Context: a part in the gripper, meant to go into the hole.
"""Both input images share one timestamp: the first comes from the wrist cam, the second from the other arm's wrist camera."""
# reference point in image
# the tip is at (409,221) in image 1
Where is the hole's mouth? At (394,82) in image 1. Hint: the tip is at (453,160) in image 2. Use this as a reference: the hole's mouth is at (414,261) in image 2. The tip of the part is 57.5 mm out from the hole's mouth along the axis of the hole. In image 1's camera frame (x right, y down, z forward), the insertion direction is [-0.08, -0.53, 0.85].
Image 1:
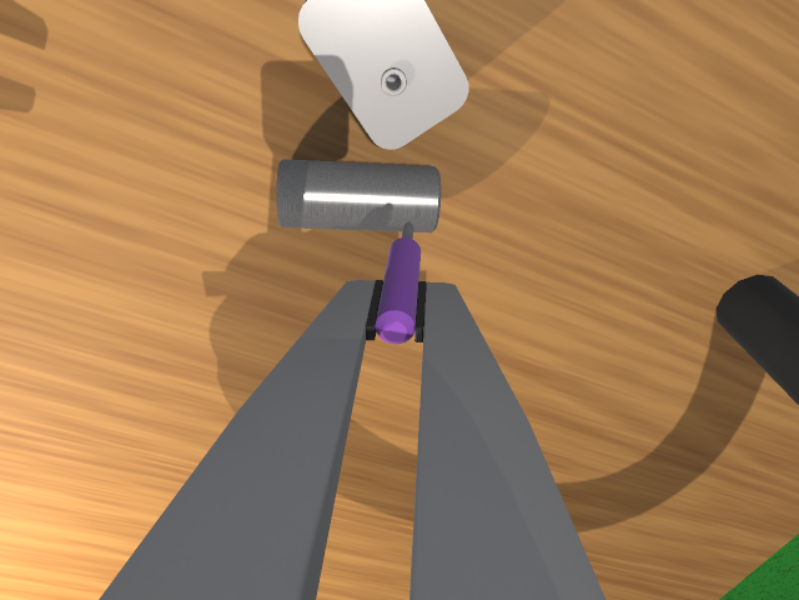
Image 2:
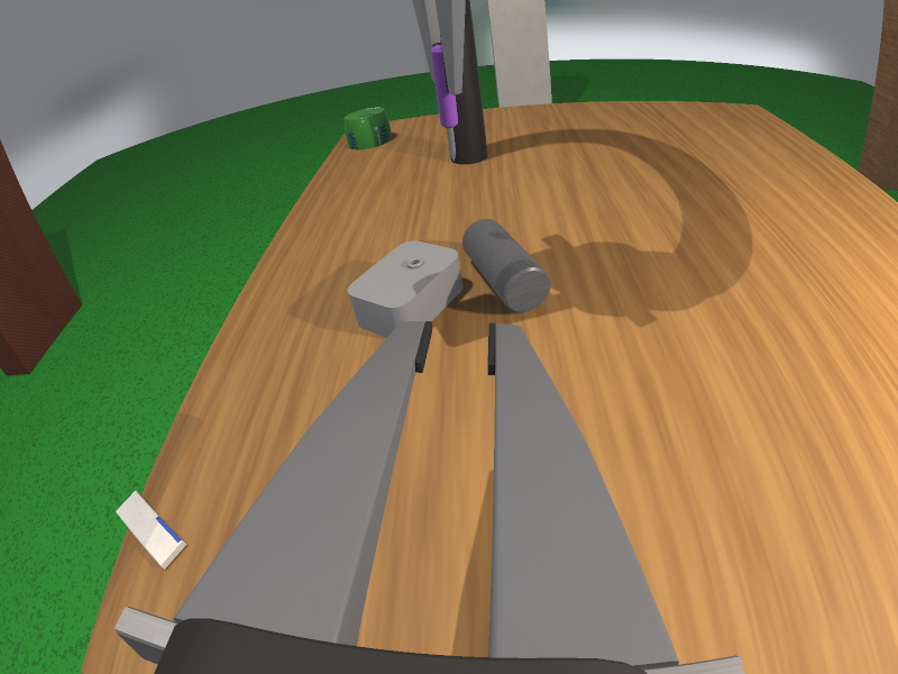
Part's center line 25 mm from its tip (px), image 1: (405,251)
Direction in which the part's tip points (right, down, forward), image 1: [0.07, -0.50, 0.86]
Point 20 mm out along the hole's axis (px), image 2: (408,233)
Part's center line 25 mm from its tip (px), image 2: (449,123)
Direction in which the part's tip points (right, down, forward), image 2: [0.09, 0.64, 0.76]
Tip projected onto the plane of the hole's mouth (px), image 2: (465,243)
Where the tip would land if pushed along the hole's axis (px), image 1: (396,167)

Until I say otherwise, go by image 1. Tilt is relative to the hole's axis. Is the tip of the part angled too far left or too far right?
Too far right

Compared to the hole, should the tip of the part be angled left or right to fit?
Left.

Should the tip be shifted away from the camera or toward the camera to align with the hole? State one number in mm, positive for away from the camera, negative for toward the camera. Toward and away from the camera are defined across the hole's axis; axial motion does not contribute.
-34.5

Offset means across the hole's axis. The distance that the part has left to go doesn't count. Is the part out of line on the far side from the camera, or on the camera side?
On the far side from the camera, 34.5 mm.

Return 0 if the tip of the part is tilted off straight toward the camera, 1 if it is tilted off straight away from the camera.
1

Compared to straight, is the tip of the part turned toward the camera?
No
